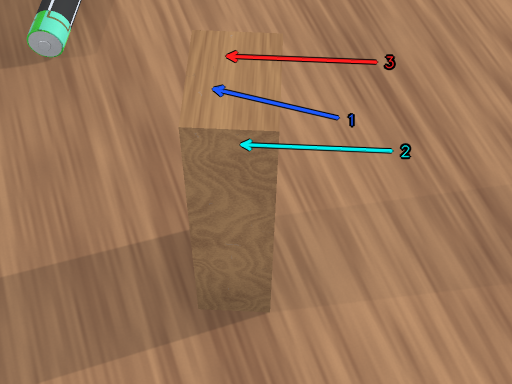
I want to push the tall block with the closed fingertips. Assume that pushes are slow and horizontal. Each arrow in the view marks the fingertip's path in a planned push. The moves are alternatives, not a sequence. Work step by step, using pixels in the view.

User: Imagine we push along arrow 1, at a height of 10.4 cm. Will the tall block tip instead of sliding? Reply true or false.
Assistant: Center of mass: (235, 187)
Path: (337, 117) to (214, 89)
The push is 10.4 cm up, and the edge of the base is 1.6 cm past the center of mass.
Tipping takes table friction over about 0.2, and most tables have more.
Answer: true

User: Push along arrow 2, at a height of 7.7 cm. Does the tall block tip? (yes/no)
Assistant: Center of mass: (235, 187)
Path: (391, 150) to (242, 144)
The push is 7.7 cm up, and the edge of the base is 1.4 cm past the center of mass.
Tipping takes table friction over about 0.2, and most tables have more.
Answer: yes
